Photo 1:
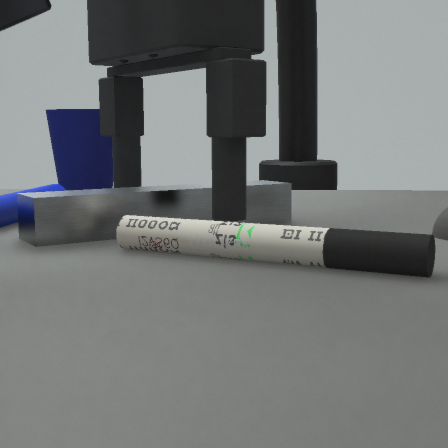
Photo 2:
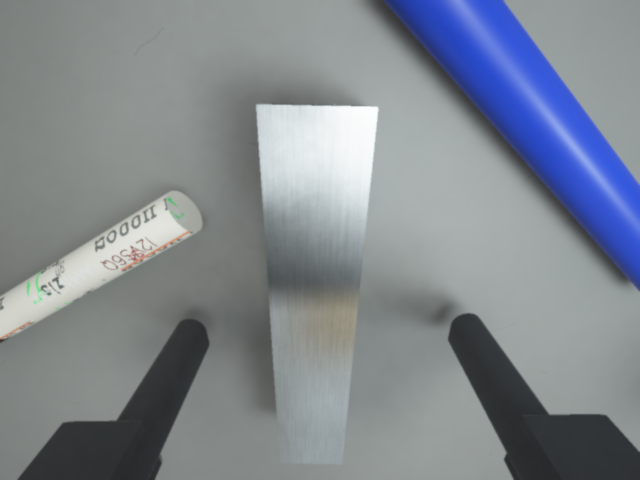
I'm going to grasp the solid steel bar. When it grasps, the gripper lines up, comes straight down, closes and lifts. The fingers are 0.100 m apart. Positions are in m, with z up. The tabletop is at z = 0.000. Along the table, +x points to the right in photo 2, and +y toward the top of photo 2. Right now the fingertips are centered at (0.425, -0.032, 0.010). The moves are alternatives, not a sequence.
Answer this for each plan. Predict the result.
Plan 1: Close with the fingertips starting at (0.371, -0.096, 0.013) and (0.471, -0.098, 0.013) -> It swings in the fingers, since they grip too far from its center of mass.
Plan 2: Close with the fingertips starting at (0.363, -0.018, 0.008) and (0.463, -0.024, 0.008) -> It's held firmly, and lifts cleanly.
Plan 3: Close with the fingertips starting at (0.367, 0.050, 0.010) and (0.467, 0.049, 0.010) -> A finger hits the plastic rod on the way in.
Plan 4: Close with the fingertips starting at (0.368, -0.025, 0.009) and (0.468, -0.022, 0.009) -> It's held firmly, and lifts cleanly.
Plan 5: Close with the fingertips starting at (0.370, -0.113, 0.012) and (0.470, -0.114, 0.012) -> The fingers miss it, and close on air.
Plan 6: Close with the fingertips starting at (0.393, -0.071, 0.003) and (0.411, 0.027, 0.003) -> A finger hits the solid steel bar on the way in.
